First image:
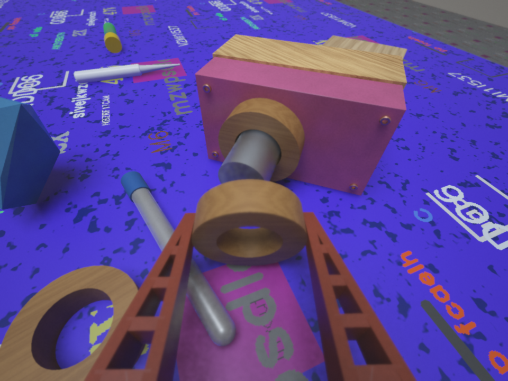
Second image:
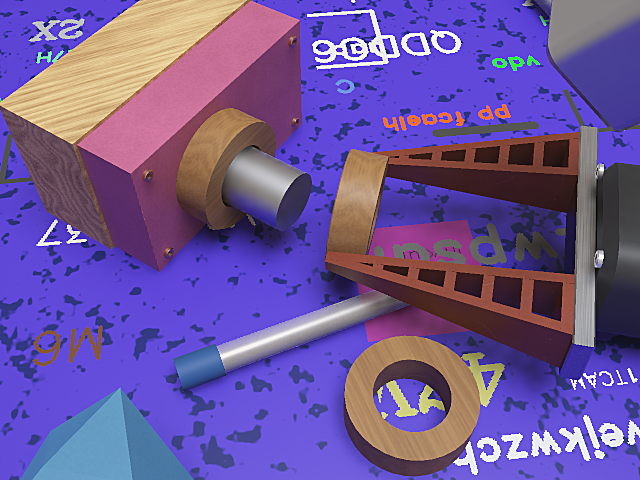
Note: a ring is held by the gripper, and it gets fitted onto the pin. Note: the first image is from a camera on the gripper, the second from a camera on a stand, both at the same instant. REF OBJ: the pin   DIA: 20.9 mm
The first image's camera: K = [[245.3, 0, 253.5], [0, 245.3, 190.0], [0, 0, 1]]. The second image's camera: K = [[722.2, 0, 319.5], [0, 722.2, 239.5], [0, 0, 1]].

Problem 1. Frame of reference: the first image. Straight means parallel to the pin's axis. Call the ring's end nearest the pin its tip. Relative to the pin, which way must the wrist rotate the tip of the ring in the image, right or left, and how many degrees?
Right, 19.4 degrees

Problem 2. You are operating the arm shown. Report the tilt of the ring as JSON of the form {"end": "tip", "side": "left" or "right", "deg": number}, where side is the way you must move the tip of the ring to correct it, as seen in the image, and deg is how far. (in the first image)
{"end": "tip", "side": "right", "deg": 19.4}

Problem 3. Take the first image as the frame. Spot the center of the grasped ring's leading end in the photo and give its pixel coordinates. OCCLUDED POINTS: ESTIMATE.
(249, 213)

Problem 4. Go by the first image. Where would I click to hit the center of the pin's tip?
(241, 182)

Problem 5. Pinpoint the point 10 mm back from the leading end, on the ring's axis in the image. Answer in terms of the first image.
(249, 237)

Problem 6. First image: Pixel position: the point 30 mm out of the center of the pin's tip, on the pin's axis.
(210, 243)

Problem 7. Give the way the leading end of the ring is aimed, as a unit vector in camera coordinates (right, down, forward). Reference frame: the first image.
[-0.02, -0.78, 0.63]

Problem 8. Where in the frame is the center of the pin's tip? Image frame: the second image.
(294, 202)

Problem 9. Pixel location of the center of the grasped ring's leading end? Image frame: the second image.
(339, 207)

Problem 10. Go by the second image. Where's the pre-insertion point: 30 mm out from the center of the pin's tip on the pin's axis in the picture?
(373, 242)

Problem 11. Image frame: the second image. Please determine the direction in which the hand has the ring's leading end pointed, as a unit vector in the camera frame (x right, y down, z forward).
[-0.97, -0.22, 0.10]

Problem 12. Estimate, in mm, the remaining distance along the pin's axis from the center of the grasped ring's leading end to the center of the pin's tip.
12.5 mm

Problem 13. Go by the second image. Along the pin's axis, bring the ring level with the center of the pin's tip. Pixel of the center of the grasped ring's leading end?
(307, 191)

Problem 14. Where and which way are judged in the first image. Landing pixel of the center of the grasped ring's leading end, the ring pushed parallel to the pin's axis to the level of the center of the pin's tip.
(259, 190)
